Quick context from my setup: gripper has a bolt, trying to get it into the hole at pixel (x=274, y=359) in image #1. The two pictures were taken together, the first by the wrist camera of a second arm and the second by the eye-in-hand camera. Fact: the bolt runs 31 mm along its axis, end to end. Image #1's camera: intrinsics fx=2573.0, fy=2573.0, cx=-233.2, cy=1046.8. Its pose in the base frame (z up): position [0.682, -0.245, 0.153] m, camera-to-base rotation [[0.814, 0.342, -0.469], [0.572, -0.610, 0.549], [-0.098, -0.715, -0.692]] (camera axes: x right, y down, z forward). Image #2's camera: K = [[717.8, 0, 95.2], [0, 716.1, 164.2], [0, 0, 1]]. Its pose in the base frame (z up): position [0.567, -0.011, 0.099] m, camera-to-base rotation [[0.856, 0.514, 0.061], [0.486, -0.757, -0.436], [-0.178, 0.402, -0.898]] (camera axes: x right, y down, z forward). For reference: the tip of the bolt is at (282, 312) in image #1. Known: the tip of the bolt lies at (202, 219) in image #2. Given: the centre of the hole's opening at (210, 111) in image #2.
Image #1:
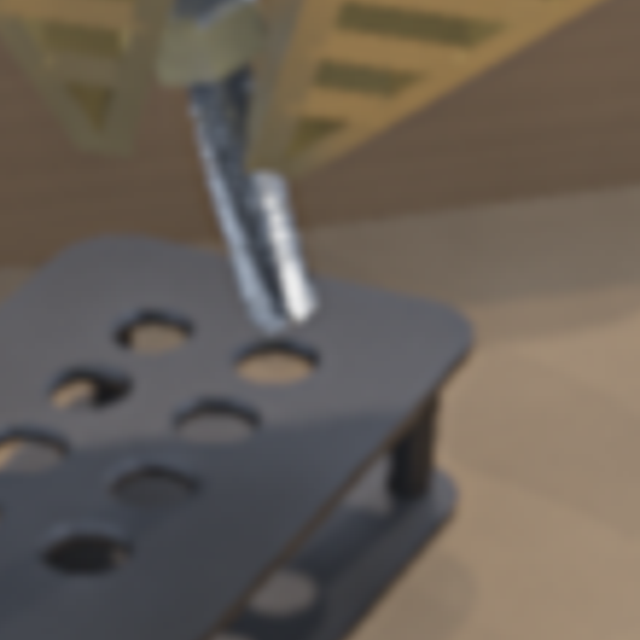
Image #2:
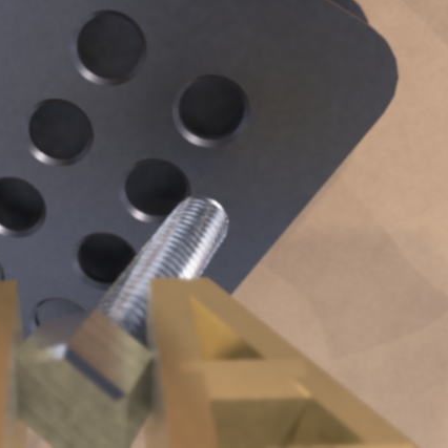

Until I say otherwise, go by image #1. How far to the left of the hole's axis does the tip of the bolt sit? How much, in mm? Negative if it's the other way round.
-0.6
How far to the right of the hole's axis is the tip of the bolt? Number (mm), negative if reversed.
0.6
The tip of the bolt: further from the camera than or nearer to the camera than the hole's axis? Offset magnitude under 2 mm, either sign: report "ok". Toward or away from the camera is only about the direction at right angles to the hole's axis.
nearer
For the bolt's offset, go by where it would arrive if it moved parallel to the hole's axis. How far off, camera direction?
8.8 mm too close to the camera.
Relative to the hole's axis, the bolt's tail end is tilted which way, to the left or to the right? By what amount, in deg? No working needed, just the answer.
15.7 deg left
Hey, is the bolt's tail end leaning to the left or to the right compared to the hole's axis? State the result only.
left
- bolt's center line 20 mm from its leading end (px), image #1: (229, 117)
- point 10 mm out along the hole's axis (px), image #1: (278, 265)
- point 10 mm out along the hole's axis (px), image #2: (207, 144)
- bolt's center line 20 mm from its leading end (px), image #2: (127, 322)
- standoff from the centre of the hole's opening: 9.9 mm
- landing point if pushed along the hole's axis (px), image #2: (206, 180)
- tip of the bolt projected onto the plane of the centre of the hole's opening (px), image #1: (278, 405)
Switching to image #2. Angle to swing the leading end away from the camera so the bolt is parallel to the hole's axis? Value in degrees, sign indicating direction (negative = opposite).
0.8
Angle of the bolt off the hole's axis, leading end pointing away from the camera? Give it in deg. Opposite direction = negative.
-0.8
